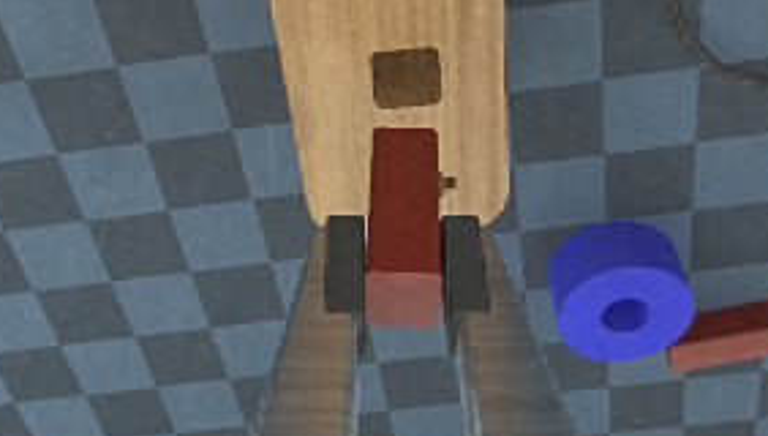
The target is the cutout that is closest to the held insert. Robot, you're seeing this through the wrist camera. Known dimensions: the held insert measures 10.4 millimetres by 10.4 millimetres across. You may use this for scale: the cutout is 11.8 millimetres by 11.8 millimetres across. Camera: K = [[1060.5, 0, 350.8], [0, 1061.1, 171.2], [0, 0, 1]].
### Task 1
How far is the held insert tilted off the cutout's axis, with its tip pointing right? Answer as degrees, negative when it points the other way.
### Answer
3
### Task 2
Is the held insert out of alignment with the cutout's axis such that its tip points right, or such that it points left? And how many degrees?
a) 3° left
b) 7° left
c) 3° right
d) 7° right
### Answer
c
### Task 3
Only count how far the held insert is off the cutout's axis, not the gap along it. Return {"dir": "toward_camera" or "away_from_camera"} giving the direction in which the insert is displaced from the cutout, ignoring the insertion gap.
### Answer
{"dir": "away_from_camera"}
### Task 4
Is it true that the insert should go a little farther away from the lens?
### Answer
No
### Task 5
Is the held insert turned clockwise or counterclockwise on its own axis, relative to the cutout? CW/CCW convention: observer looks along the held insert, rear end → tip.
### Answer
clockwise
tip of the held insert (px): [404, 153]
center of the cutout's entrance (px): [406, 78]
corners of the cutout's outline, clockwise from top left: [367, 52], [438, 45], [443, 104], [374, 110]
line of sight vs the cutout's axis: 34°
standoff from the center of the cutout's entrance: 15 mm
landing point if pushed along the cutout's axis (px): [400, 99]
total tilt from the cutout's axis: 3°
